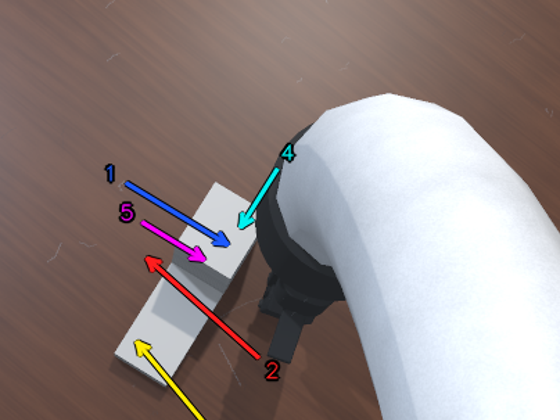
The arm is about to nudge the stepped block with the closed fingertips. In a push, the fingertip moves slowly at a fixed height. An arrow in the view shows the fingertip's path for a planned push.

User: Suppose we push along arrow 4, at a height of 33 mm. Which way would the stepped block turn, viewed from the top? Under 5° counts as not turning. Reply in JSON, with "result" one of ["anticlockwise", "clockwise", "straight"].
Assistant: {"result": "straight"}
